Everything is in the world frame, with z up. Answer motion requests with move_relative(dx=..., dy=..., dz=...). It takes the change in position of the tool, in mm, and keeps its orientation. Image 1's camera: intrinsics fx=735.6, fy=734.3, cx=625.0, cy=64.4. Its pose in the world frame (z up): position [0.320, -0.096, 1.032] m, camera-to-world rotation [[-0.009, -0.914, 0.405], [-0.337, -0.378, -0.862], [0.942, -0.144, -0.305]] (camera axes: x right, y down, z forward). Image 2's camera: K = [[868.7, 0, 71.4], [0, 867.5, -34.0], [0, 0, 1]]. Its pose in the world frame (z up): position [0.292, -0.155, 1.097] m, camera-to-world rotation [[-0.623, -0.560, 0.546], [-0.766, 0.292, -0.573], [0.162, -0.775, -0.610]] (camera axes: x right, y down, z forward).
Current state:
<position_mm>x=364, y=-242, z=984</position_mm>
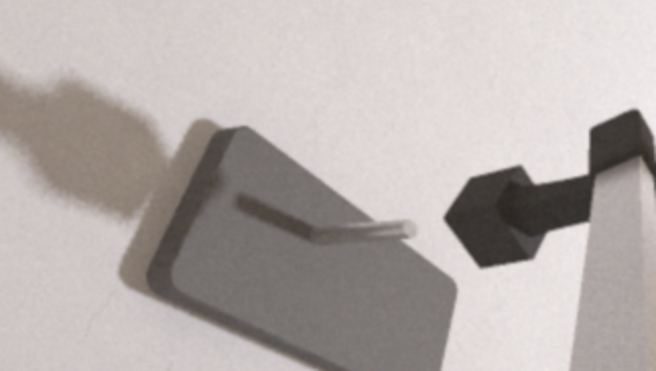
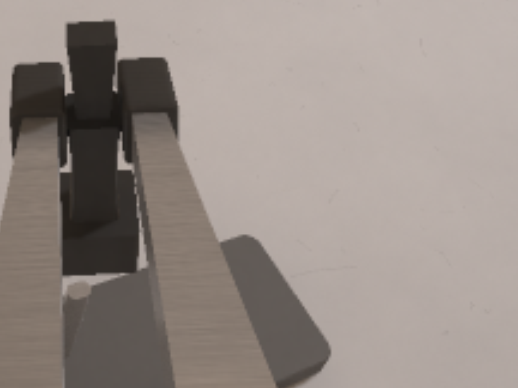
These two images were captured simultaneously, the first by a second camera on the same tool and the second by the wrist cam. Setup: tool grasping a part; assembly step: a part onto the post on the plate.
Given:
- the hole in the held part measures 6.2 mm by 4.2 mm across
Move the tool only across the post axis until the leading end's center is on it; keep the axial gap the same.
move_relative(dx=0, dy=1, dz=0)

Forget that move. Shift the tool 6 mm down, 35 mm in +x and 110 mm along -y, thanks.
move_relative(dx=35, dy=-110, dz=-6)
